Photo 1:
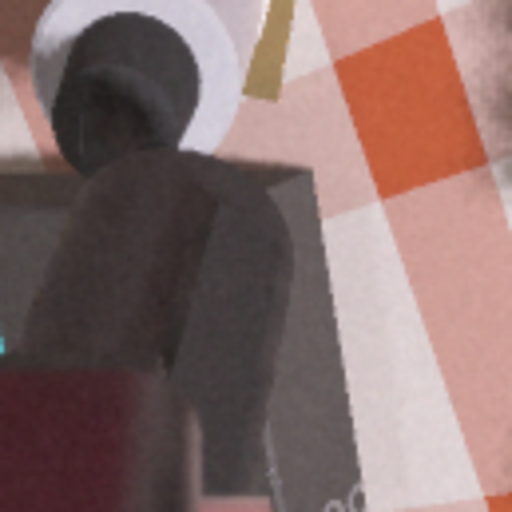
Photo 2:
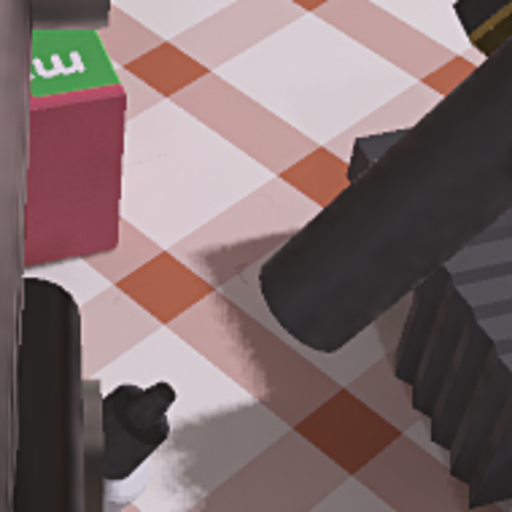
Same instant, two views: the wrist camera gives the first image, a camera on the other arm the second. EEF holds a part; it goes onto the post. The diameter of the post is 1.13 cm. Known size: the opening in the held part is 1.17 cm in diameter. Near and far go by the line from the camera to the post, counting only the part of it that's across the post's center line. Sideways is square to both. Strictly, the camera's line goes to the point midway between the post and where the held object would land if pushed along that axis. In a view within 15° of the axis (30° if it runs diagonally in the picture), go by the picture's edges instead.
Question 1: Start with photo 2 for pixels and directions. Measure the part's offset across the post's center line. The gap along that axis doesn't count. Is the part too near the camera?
No

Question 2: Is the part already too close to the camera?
No

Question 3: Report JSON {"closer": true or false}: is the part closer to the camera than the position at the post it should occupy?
{"closer": false}
